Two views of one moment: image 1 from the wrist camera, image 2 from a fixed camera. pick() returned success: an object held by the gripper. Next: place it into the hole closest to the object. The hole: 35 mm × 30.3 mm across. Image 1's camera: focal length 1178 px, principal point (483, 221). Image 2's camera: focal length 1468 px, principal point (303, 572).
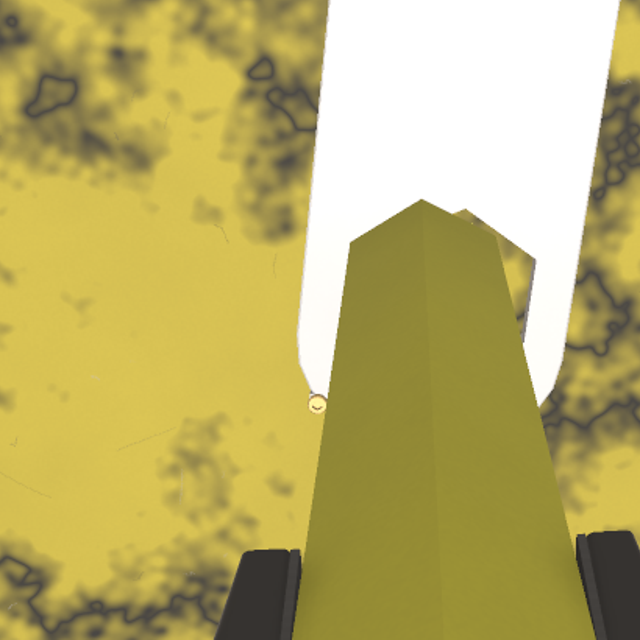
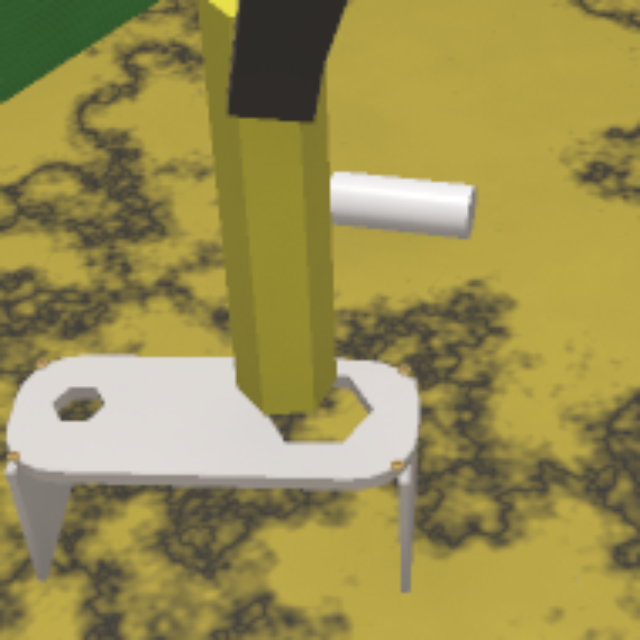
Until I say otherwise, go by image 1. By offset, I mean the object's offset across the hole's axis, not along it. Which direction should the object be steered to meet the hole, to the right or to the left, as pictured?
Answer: It should be steered to the right.
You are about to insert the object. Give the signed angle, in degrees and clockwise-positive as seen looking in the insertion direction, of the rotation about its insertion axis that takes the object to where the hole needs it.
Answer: +9°
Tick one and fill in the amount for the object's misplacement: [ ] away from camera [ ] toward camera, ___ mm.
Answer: Toward camera, 9 mm
